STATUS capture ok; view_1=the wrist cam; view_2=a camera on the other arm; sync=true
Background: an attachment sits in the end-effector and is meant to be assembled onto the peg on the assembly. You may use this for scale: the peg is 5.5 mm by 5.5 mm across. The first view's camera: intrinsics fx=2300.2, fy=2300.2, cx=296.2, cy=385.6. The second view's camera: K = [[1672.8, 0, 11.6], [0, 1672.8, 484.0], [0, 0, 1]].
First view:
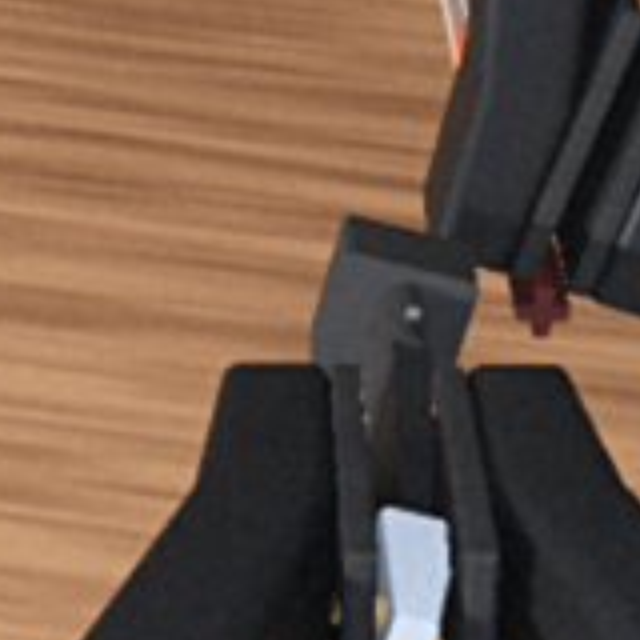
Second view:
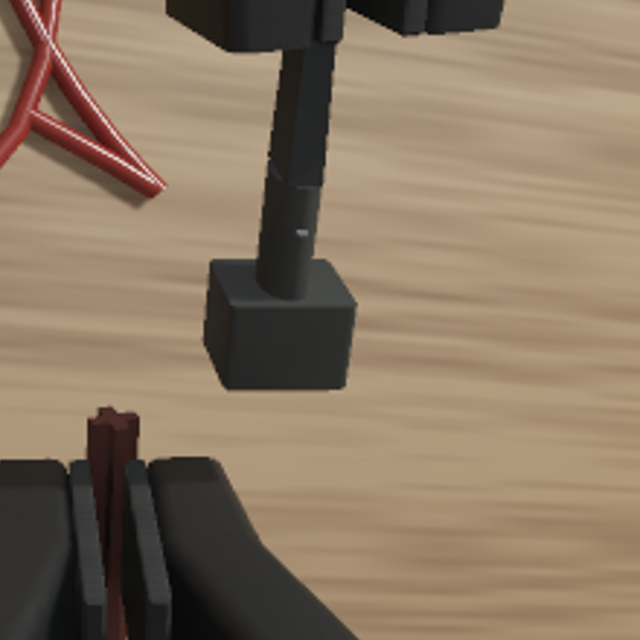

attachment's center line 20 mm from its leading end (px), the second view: [293, 186]
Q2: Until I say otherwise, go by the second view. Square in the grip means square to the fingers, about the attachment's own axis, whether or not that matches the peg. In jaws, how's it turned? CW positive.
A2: +14°
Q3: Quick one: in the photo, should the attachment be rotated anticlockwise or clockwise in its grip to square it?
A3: It should be rotated anticlockwise in its grip.
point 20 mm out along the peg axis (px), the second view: [122, 246]
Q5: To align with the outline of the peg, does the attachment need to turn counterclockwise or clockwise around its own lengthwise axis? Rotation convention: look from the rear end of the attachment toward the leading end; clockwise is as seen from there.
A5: counterclockwise
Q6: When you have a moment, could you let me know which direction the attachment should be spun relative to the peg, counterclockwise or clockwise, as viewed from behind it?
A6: Counterclockwise
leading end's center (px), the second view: [271, 365]
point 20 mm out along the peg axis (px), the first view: [564, 404]
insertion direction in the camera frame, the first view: [0.00, -0.45, 0.89]
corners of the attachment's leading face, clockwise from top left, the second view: [200, 340], [317, 339], [347, 391], [223, 392]
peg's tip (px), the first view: [543, 313]
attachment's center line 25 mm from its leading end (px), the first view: [397, 407]
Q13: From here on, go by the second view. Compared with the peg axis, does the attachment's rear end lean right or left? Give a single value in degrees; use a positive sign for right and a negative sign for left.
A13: +1
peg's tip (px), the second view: [113, 417]
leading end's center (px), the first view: [392, 288]
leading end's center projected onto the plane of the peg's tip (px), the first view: [389, 260]
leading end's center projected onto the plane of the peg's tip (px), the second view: [266, 420]
